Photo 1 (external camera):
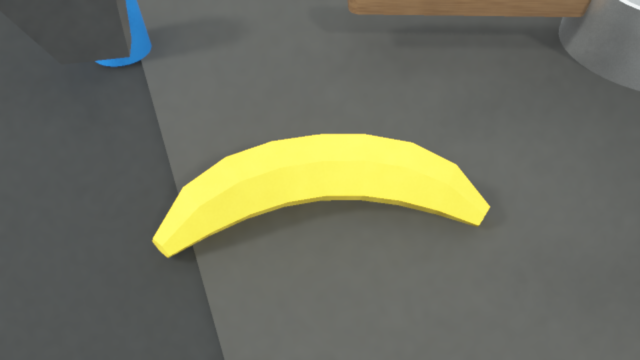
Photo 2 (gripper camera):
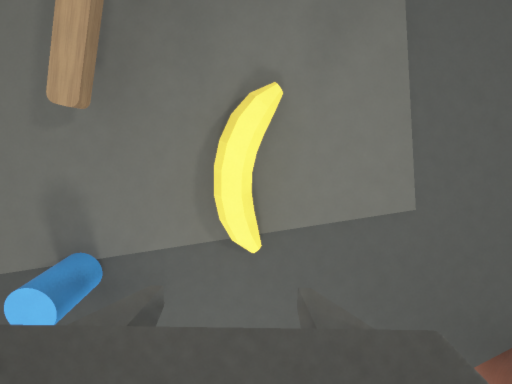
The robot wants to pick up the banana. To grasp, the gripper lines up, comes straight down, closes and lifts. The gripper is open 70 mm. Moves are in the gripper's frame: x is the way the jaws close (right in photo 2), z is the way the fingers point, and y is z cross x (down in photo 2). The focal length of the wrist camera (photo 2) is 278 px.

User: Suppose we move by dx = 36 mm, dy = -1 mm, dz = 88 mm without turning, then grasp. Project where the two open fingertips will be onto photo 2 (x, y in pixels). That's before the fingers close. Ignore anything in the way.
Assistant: [239, 236] and [323, 237]

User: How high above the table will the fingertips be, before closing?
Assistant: 21 mm

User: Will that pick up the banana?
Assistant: No.
